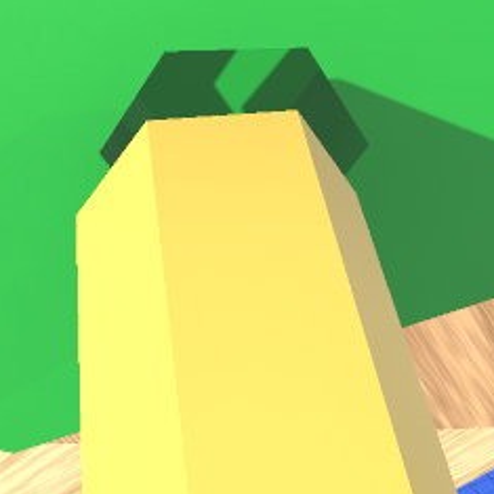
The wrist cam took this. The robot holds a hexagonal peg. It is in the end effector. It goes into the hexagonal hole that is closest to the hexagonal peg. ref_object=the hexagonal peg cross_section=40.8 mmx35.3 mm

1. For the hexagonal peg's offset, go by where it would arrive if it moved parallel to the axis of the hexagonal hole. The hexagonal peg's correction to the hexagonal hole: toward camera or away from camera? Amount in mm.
Toward camera, 1.8 mm.

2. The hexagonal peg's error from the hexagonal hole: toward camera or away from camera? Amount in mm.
Away from camera, 1.8 mm.

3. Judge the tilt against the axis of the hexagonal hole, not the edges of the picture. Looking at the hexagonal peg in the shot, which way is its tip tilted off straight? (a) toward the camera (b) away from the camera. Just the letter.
a

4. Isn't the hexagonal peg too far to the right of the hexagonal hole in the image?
No

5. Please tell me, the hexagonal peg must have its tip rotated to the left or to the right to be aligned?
To the right.

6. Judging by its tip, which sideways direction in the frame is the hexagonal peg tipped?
Left

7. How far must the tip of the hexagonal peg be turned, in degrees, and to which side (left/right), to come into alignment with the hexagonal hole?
3 degrees, right
